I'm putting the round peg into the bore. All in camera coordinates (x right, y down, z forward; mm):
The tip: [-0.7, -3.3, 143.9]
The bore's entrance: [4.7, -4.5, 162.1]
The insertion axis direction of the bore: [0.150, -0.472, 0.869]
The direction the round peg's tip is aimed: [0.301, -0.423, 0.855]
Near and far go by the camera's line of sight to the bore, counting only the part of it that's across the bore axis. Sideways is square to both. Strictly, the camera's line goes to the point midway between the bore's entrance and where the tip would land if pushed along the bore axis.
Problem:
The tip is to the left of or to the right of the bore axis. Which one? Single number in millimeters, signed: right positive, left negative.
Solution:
-4.7

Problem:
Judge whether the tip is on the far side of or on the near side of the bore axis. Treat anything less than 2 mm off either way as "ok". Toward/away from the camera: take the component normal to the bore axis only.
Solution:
Near side

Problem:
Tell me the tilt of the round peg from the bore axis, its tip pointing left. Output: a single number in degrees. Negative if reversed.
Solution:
-9
